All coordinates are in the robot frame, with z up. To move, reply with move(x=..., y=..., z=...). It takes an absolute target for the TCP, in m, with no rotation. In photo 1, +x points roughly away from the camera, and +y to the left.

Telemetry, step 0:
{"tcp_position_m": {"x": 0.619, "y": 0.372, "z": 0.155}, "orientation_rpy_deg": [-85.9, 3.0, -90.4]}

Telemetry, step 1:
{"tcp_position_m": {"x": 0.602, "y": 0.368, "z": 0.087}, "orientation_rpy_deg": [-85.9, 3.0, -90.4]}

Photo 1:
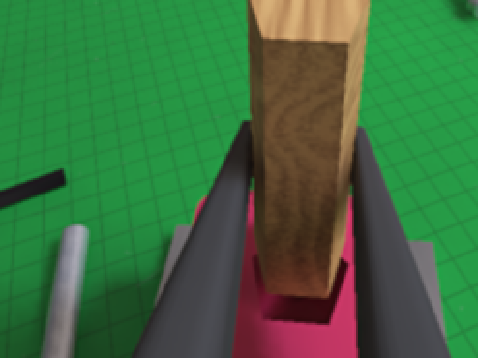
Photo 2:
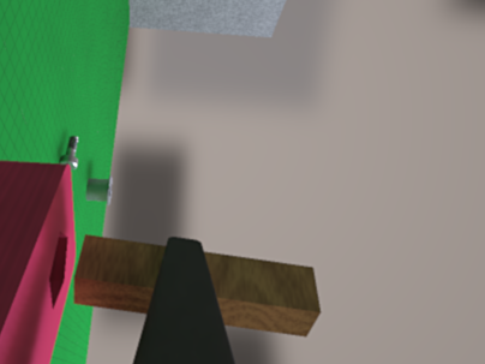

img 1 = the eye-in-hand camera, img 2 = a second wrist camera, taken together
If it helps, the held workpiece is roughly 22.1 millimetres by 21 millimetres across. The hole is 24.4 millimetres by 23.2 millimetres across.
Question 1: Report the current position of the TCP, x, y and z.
{"x": 0.602, "y": 0.368, "z": 0.087}

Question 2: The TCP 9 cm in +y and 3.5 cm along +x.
move(x=0.637, y=0.458, z=0.087)

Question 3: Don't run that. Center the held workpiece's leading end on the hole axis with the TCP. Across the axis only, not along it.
move(x=0.601, y=0.368, z=0.087)

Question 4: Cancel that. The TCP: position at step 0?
{"x": 0.619, "y": 0.372, "z": 0.155}
